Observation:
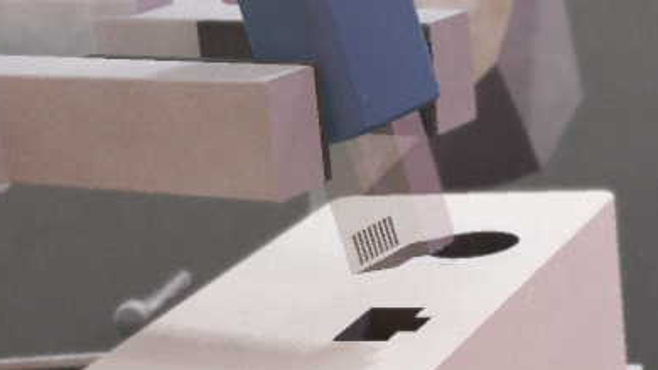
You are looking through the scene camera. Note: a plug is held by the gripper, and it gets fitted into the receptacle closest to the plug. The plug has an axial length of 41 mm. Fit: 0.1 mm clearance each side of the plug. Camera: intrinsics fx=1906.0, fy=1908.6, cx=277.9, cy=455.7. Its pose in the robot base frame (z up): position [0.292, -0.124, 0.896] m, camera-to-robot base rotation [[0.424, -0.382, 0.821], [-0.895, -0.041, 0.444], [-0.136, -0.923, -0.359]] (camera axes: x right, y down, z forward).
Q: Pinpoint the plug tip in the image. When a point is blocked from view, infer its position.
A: (404, 254)

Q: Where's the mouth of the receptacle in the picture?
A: (378, 324)

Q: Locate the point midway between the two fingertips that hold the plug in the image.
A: (378, 101)

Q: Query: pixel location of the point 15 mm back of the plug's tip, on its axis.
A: (364, 125)

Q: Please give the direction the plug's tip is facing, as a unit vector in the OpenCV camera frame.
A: [0.31, 0.92, 0.25]

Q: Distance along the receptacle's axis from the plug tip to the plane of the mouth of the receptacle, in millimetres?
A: 8.4 mm

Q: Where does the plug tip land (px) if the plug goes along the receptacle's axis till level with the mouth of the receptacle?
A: (412, 326)

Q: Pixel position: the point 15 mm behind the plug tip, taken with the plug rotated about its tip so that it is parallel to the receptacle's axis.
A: (388, 122)

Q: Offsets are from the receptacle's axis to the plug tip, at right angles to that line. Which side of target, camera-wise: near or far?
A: Near.

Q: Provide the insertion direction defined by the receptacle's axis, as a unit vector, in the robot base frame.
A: [0.00, 0.00, -1.00]

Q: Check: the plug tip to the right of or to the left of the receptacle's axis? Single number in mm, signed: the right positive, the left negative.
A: 3.8

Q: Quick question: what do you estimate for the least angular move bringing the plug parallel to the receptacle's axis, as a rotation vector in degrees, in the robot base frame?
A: [12, -1, 0]

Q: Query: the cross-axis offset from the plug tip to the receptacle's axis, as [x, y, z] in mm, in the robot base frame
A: [0.7, 4.5, 0.0]

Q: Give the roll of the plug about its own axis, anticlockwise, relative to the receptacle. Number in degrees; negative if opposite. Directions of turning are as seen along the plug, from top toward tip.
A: -13

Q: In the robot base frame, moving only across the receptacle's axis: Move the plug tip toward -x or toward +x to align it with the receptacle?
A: +x

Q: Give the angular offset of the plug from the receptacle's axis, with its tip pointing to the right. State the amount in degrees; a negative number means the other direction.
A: 10

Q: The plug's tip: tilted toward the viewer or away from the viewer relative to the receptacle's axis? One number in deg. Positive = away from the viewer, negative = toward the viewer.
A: -6

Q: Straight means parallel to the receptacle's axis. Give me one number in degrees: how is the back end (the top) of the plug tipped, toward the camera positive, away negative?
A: -6°
